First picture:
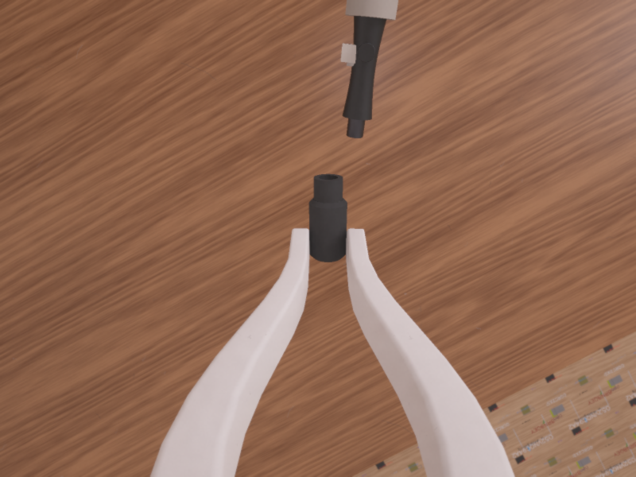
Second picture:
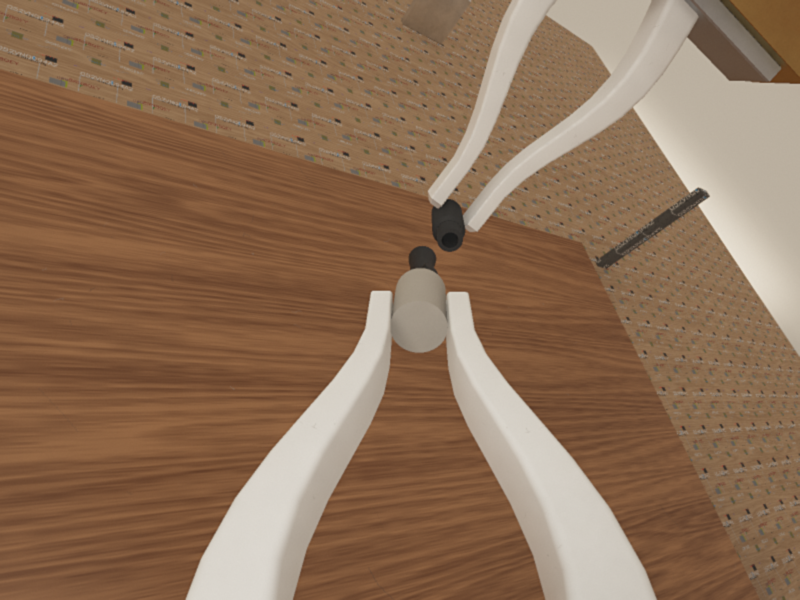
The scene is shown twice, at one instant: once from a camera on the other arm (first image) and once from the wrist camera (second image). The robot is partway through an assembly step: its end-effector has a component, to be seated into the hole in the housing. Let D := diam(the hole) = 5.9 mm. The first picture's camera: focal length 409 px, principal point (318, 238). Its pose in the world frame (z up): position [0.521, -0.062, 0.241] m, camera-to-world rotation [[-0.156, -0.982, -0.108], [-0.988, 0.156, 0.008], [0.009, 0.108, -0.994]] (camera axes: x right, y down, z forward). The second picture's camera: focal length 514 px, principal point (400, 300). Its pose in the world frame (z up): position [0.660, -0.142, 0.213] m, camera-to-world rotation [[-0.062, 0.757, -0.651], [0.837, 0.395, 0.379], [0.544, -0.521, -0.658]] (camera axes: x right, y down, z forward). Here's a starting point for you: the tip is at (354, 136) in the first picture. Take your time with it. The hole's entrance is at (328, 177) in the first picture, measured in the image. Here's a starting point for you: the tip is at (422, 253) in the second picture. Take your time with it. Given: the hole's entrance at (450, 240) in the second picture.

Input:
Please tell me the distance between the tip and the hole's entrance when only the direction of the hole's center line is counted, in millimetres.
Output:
11.5 mm

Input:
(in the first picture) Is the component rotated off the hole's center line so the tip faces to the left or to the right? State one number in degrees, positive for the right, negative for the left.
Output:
-6

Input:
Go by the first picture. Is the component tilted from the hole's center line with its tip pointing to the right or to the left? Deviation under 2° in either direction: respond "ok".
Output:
left

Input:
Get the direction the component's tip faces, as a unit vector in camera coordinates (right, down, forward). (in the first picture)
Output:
[-0.09, 0.89, 0.45]

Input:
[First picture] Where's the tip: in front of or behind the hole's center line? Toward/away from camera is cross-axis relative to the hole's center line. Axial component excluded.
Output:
behind

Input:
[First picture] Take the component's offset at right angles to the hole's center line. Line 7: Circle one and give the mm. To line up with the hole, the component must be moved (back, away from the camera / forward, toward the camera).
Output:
Forward, toward the camera, 5.8 mm

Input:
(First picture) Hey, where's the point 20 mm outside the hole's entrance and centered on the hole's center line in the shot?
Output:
(328, 109)

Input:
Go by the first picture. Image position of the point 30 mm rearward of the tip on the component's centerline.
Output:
(368, 27)

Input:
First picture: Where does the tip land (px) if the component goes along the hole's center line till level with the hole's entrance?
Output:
(353, 173)

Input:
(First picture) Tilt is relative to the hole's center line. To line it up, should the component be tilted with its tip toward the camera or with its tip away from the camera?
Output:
Tilt it 4° with its tip toward the camera.

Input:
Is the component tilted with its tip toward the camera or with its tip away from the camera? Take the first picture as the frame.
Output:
It's tilted 4° with its tip away from the camera.

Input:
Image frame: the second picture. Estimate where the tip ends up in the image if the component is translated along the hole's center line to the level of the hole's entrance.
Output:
(422, 238)

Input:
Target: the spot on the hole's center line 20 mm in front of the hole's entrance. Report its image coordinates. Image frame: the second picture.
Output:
(453, 266)

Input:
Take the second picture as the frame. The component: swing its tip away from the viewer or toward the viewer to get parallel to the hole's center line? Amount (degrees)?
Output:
toward, 7°

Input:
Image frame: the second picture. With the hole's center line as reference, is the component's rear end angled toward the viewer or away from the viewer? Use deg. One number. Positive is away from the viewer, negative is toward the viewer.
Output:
-7

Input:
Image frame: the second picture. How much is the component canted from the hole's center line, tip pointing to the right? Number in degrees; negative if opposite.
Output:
1
